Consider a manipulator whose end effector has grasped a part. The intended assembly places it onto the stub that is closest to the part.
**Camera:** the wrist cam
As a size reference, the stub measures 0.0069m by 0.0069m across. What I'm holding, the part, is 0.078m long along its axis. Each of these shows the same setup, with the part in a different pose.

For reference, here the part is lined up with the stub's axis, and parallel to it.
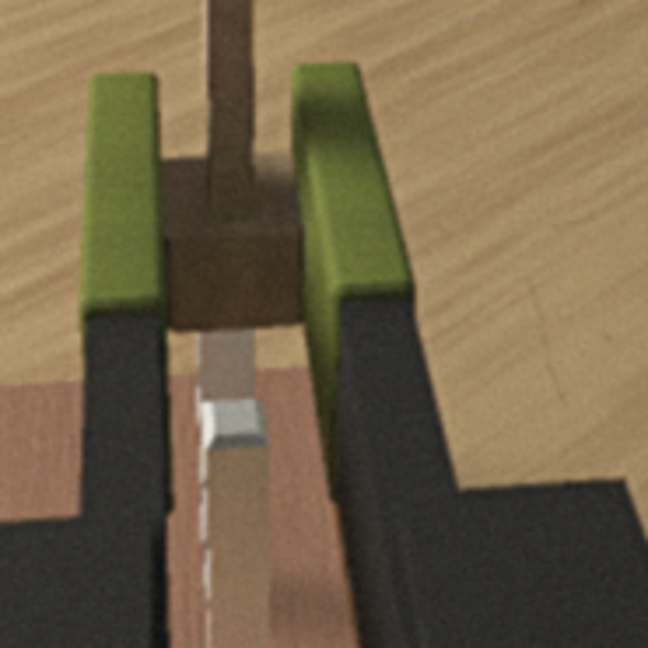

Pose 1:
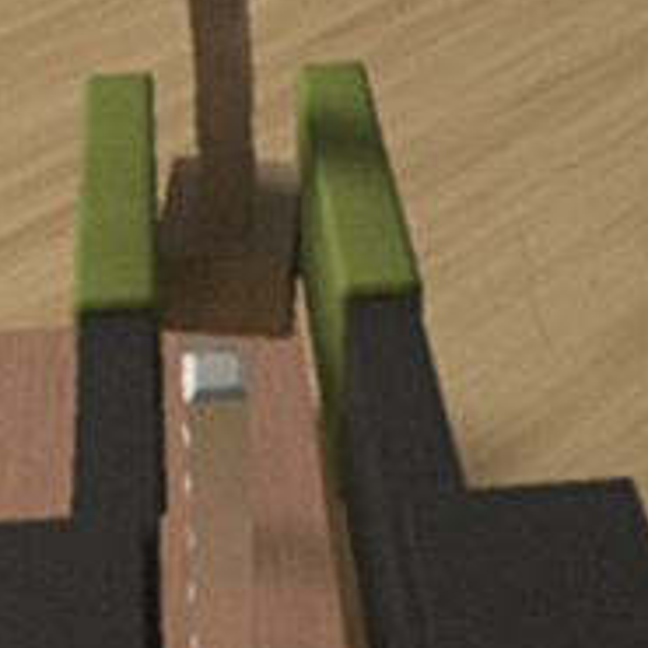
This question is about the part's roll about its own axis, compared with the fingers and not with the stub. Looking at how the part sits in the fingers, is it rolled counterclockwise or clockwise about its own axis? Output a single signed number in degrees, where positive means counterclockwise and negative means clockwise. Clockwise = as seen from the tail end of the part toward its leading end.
-10

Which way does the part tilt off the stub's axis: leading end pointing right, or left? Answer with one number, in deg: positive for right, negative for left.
+1

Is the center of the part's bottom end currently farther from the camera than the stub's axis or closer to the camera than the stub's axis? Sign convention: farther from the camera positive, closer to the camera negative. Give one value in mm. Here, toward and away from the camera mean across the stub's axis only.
-0.1

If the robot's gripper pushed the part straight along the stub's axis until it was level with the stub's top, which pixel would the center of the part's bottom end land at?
[234, 370]

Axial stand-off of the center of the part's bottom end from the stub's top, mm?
12.0 mm

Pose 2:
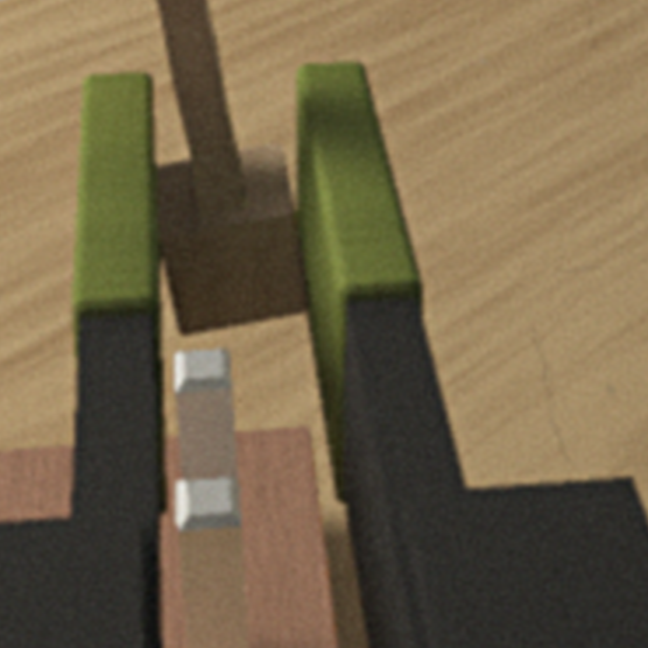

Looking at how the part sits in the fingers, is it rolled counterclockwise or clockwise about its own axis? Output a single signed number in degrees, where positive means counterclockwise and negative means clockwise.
0

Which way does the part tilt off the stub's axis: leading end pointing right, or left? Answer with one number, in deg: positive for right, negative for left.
+7

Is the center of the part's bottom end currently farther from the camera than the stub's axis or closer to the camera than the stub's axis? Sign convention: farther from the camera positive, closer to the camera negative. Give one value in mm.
+0.4

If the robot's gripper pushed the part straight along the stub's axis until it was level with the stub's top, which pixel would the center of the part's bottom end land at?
[252, 489]

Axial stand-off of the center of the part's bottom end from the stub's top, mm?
27.9 mm

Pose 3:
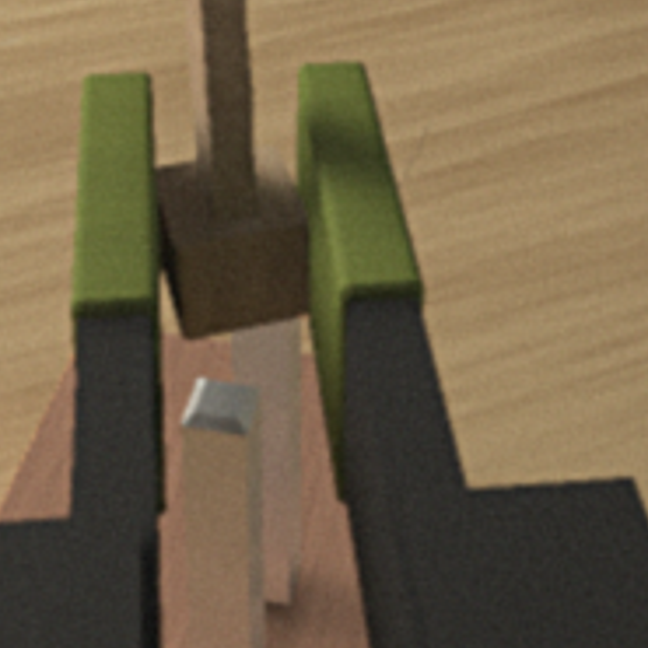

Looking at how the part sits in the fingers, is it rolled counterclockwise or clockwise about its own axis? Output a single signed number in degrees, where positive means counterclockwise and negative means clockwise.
+9

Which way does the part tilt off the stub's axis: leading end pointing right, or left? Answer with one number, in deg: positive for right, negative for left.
+2

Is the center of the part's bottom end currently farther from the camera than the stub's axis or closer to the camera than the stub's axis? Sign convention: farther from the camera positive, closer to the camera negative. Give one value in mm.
+4.3

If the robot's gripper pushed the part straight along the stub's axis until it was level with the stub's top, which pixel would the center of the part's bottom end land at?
[235, 368]

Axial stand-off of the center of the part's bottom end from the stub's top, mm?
10.9 mm

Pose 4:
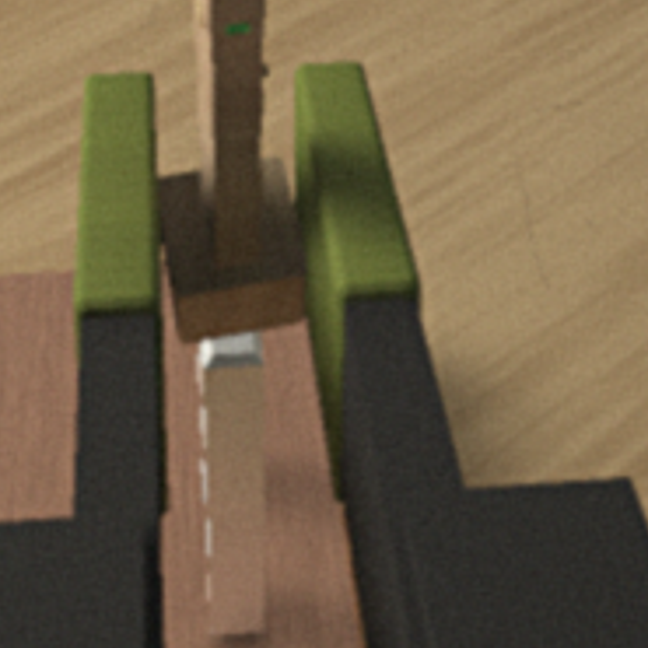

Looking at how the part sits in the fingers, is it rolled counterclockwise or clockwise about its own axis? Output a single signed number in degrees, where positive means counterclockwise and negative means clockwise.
+7

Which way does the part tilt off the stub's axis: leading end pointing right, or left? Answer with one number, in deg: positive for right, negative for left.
0

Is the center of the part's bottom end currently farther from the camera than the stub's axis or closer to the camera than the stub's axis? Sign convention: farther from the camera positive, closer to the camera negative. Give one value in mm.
-3.6

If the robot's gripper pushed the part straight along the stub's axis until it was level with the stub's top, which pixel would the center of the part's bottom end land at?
[232, 362]

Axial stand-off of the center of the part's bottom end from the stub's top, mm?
13.4 mm

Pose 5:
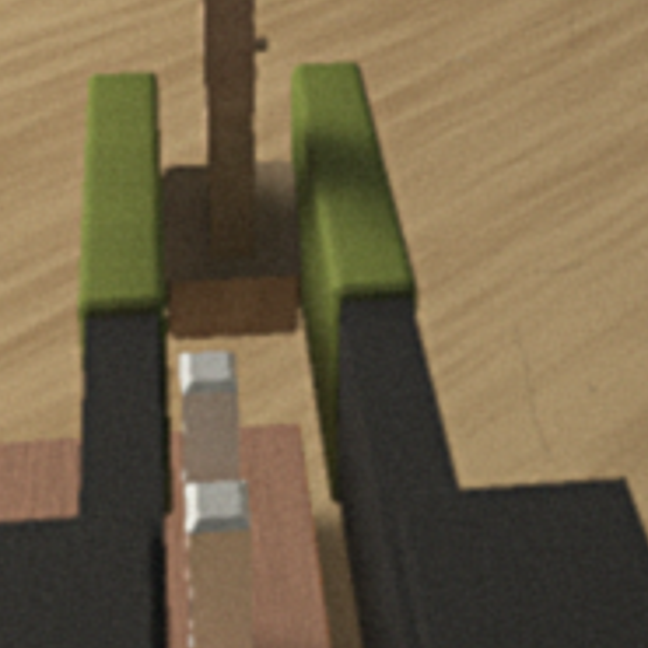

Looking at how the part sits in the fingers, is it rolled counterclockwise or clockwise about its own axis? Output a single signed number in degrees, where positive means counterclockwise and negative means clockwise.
-1

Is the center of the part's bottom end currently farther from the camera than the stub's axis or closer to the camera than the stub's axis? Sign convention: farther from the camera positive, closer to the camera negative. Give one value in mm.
+4.4

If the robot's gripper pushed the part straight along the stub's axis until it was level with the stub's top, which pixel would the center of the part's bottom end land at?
[235, 468]

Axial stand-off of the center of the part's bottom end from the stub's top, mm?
26.8 mm

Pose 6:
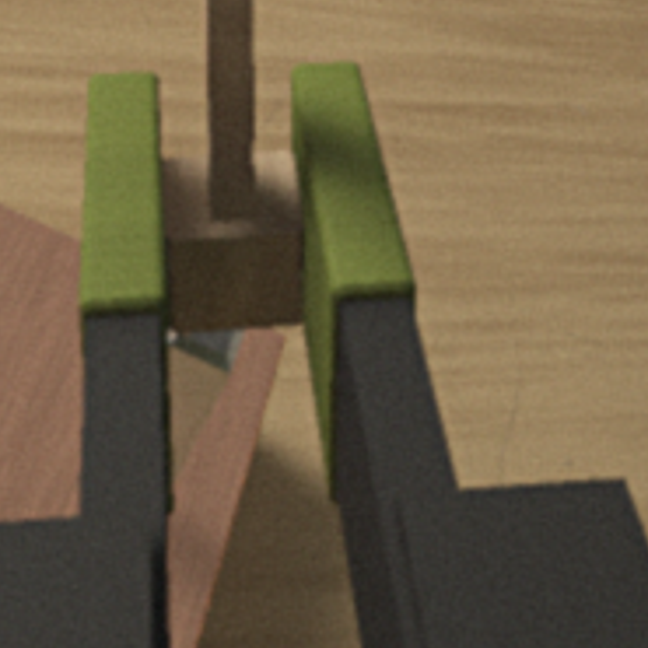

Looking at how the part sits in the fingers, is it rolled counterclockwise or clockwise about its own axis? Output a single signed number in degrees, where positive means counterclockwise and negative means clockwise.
0

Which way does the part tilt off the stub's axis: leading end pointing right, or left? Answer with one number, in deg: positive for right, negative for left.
+21

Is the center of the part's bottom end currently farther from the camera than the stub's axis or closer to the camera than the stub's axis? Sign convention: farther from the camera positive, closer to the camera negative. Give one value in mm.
+0.2

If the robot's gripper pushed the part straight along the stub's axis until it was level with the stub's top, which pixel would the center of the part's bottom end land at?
[211, 329]

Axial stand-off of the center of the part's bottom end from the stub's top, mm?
6.3 mm
